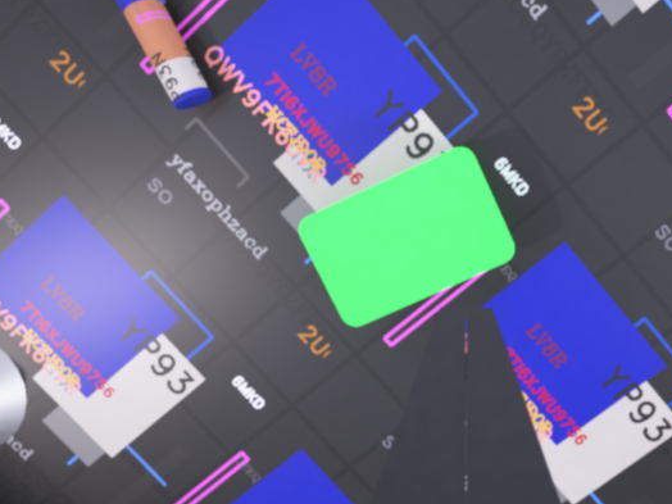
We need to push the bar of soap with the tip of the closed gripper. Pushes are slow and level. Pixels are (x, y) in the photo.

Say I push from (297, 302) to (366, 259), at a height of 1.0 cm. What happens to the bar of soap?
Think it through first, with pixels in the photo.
In the photo, it goes mostly right.
The center of mass is at (409, 234).
The push's line passes through the center of mass.
Pushing right, through the center of mass, slides it with almost no turn.
Answer: It slides along with almost no turn.
